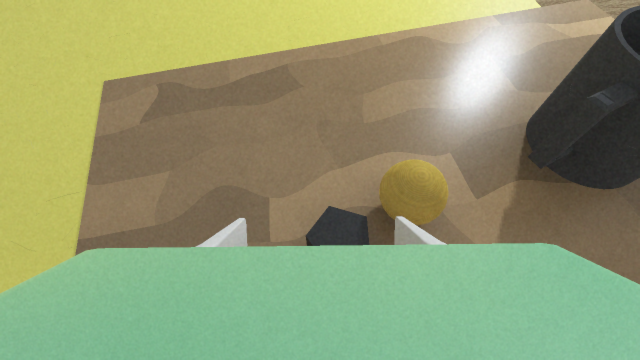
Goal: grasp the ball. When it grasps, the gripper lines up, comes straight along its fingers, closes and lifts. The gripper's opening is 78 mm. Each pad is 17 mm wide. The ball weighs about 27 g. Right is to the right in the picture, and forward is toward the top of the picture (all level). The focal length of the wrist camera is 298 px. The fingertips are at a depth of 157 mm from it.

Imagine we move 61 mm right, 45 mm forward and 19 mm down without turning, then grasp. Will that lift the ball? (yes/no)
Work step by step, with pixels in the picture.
Open fingertips: (354, 178) and (472, 177)
Their height above the table: 31 mm
Way in: clear.
The fingers overlap it by 19 mm from their tips.
Width at the pads: 42 mm
Once gripped, the pads press on it about 10° from head-on.
Weight: about 27 g
Center of mass: (412, 192)
The pads can hold that.
Answer: yes

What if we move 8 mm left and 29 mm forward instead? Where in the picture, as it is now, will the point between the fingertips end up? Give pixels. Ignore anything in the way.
(307, 184)

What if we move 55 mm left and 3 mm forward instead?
(217, 227)

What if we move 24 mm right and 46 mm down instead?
(357, 258)

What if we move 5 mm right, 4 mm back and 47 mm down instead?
(328, 263)

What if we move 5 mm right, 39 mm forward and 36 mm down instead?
(328, 198)

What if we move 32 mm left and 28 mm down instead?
(267, 249)

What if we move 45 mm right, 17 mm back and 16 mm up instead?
(419, 254)

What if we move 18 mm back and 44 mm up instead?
(320, 234)
